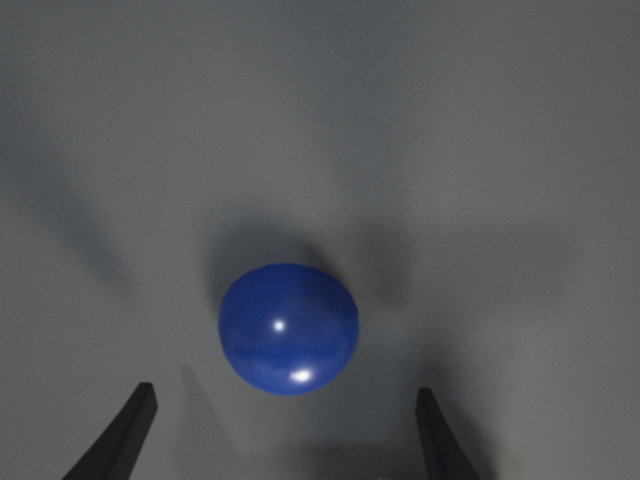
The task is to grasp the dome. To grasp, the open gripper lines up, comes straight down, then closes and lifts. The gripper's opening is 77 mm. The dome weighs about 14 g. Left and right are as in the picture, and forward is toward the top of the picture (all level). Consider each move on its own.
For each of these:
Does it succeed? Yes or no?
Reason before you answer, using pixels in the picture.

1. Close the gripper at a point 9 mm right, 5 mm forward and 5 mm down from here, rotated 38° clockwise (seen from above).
Open fingertips: (204, 308) and (409, 428)
Their height above the table: 14 mm
Way in: clear.
The fingers overlap it by 8 mm from their tips.
They meet a corner or a slope.
That's too steep for friction to hold.
Answer: No

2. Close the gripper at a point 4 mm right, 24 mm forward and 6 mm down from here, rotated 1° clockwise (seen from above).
Open fingertips: (162, 317) and (438, 325)
Their height above the table: 14 mm
Way in: clear.
The fingers overlap it by 8 mm from their tips.
They meet a corner or a slope.
That's too steep for friction to hold.
Answer: No
